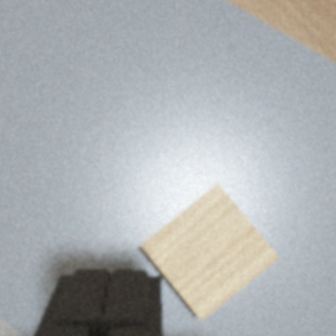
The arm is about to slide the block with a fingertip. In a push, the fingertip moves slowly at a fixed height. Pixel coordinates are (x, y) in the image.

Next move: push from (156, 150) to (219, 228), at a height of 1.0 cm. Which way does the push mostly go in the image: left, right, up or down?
down

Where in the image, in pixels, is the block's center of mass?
(207, 250)

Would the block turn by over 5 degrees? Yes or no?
Yes
